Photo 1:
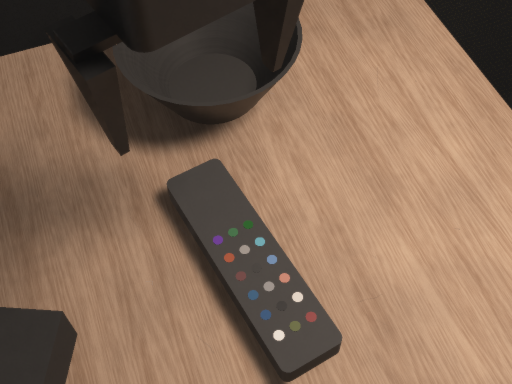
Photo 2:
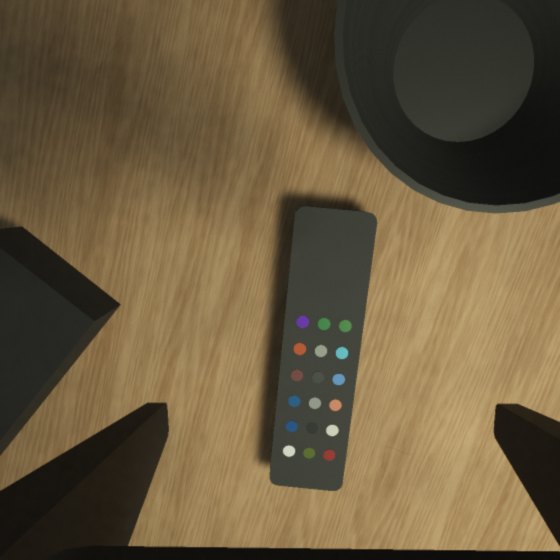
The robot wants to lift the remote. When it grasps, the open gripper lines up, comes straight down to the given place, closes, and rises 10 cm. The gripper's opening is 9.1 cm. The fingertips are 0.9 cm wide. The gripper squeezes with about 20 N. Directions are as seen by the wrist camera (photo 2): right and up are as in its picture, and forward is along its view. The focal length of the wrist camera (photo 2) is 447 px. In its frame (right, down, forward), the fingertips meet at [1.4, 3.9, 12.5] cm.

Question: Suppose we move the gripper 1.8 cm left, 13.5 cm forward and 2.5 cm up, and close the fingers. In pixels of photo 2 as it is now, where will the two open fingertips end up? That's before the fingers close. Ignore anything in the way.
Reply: [194, 303] and [350, 302]

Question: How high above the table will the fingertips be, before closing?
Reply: 0.7 cm

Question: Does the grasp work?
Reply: No.
